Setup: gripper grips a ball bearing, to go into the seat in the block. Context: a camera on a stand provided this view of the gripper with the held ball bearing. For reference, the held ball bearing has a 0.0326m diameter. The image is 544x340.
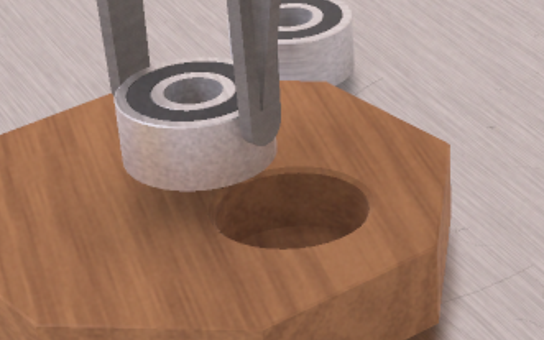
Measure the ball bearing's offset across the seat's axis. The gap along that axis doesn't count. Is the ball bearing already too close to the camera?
No
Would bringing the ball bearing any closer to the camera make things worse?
No
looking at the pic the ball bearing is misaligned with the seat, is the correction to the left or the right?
to the right
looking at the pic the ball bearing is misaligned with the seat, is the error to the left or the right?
to the left
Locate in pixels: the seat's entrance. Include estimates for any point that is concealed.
(291, 206)
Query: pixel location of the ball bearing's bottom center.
(199, 153)
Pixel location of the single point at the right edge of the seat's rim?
(368, 199)
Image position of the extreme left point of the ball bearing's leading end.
(122, 159)
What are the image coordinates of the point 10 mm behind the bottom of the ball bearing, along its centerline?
(195, 109)
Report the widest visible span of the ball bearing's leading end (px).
155 px
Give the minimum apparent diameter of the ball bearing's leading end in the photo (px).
72 px
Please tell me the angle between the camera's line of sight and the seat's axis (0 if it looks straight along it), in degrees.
61°
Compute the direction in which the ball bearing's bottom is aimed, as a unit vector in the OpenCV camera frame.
[0.05, 0.78, 0.62]
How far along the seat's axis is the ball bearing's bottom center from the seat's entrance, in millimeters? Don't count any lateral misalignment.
10 mm
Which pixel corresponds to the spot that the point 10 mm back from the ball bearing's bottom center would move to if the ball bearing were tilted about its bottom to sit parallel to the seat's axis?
(195, 109)
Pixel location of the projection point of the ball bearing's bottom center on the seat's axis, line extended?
(287, 164)
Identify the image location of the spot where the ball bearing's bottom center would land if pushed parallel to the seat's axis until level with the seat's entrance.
(204, 195)
